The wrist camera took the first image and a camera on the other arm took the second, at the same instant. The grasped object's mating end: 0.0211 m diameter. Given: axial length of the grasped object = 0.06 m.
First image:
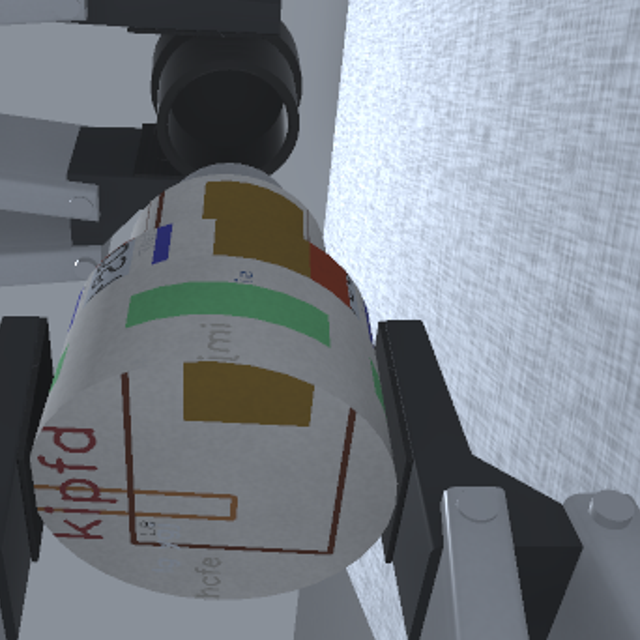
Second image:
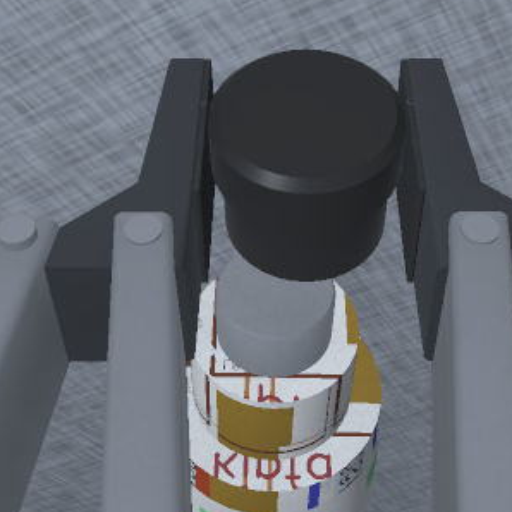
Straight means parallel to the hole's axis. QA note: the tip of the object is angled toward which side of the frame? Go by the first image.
Right
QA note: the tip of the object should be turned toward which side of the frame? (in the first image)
Left
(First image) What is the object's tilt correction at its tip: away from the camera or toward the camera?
The tip needs 2° away from the camera.
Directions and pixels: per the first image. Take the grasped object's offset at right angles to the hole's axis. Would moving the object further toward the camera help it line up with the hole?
Yes
